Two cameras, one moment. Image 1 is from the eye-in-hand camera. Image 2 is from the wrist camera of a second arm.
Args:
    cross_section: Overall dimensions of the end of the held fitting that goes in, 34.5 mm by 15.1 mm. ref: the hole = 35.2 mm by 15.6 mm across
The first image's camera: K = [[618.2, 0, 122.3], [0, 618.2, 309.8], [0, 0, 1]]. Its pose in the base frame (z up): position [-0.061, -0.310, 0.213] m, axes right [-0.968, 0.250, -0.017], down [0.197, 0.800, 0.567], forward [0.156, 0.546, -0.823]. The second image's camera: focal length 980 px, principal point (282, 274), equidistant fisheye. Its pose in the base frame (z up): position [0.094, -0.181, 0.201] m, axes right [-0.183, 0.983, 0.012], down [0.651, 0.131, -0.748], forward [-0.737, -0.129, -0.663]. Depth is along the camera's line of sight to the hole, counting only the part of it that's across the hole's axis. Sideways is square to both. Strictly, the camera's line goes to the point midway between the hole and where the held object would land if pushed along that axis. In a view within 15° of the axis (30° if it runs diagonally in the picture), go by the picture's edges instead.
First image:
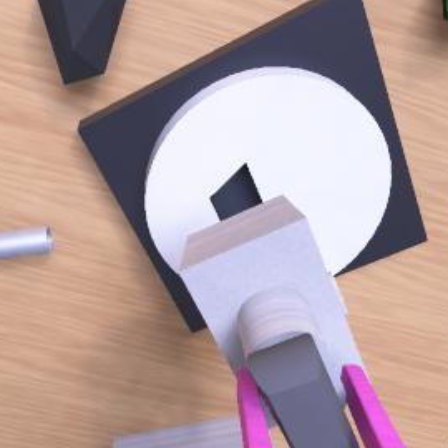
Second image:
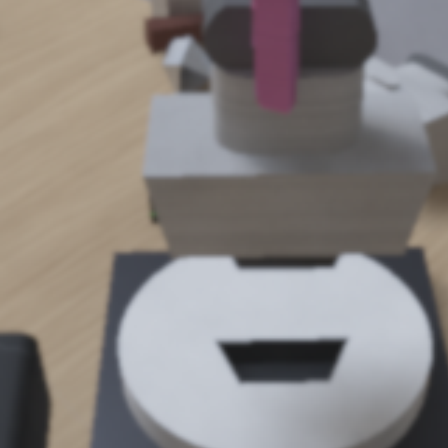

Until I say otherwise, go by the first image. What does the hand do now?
It's lined up and straight, so slide it straight in.

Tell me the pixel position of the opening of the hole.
(243, 215)

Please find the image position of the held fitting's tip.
(261, 270)

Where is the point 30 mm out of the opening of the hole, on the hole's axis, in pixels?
(257, 259)

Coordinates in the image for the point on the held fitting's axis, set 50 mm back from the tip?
(298, 384)

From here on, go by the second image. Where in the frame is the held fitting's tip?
(285, 249)

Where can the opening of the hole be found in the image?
(283, 360)

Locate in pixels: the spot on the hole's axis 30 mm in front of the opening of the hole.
(285, 271)

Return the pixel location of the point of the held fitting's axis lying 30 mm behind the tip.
(287, 139)

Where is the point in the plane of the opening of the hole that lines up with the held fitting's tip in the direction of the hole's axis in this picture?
(282, 360)

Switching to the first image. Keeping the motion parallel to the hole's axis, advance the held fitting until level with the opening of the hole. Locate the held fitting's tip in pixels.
(243, 215)
